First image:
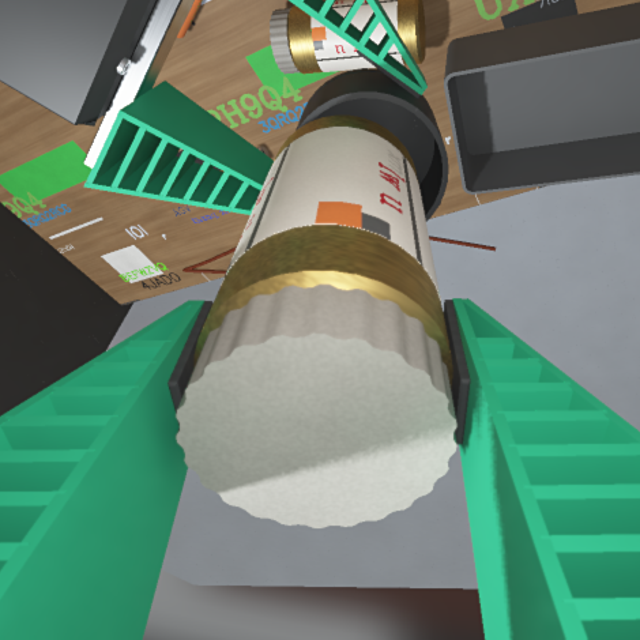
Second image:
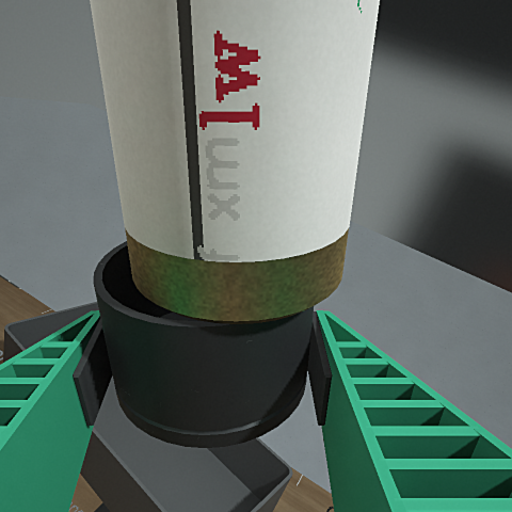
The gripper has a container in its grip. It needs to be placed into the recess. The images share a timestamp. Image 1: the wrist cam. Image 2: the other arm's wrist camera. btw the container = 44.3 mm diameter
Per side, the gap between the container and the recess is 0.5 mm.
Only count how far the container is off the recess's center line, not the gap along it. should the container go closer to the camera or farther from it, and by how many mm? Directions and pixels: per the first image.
closer to the camera, 4 mm
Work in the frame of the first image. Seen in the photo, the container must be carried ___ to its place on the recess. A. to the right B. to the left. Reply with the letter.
A
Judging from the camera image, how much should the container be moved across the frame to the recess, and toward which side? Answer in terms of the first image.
7 mm toward the right
